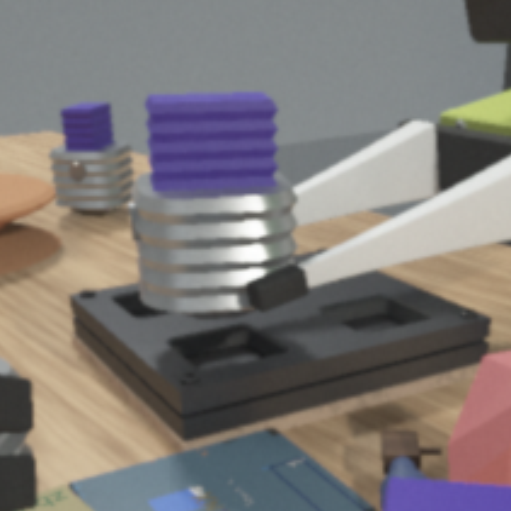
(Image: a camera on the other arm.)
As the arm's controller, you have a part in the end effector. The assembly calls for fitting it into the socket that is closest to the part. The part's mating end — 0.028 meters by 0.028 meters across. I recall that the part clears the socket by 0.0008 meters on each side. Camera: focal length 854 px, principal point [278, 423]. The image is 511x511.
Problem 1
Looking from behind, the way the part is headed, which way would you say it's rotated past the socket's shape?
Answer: Clockwise.

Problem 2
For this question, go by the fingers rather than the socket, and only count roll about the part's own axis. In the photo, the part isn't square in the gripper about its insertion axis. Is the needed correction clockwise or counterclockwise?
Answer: Counterclockwise

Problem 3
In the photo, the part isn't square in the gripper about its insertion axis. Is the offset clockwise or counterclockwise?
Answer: Clockwise

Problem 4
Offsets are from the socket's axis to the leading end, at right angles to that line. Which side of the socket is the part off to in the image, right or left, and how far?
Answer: Left, 2.3 mm
